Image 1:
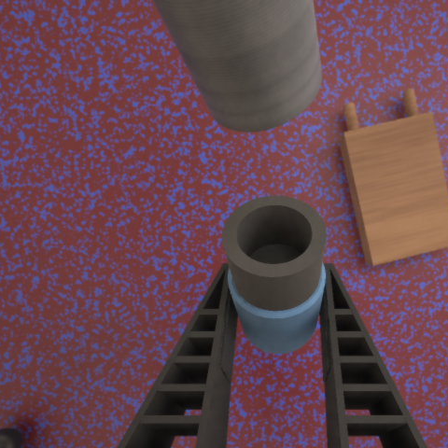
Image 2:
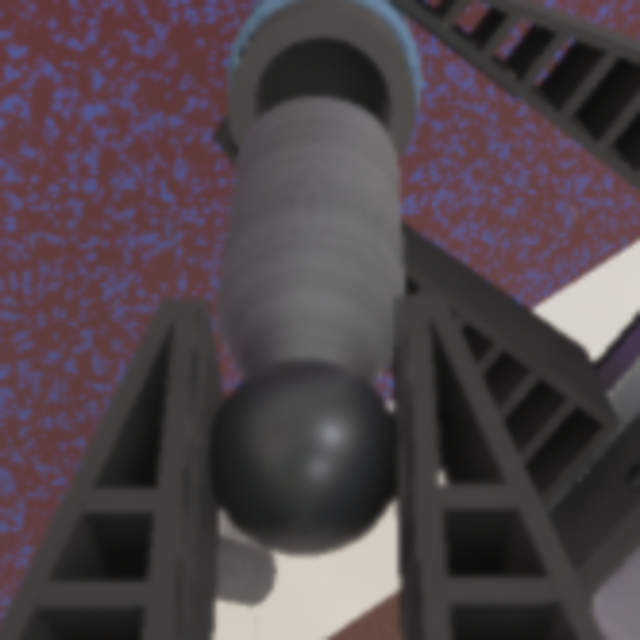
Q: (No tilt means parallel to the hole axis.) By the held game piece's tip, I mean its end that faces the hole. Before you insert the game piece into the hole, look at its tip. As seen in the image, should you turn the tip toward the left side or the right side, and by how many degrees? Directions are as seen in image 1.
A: The left side, 13 degrees

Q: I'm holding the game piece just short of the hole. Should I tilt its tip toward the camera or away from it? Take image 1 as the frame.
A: Toward the camera.

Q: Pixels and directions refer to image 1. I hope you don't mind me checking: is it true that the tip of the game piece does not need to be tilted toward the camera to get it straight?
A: No

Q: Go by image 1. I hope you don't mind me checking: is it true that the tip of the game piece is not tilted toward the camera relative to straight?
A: Yes
